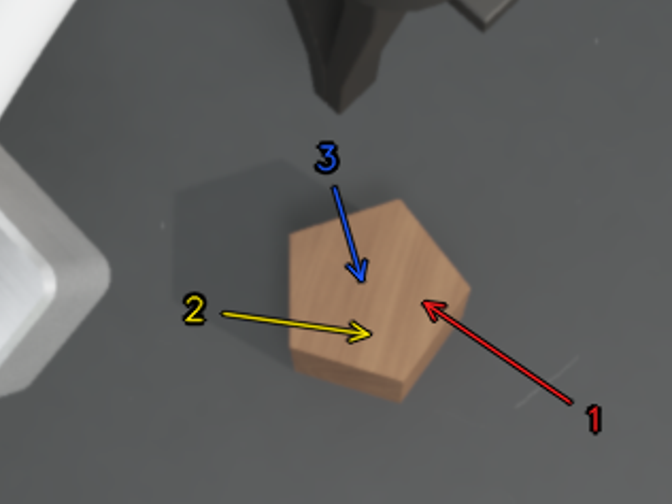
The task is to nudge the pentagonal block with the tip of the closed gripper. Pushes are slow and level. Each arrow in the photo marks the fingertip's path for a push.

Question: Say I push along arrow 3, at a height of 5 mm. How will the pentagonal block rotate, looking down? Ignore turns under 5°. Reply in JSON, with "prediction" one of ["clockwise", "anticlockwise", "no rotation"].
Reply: {"prediction": "no rotation"}

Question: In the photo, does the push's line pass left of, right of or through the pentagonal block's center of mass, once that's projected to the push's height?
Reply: Through it

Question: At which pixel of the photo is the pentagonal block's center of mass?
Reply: (370, 303)

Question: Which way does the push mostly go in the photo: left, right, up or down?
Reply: down

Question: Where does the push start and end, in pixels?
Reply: From (334, 187) to (361, 279)
